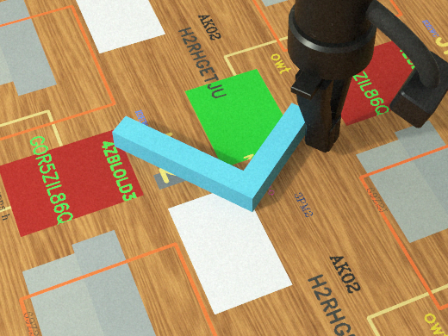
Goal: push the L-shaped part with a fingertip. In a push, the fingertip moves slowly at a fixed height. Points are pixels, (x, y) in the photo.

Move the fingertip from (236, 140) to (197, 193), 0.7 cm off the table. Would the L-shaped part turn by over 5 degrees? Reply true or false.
false
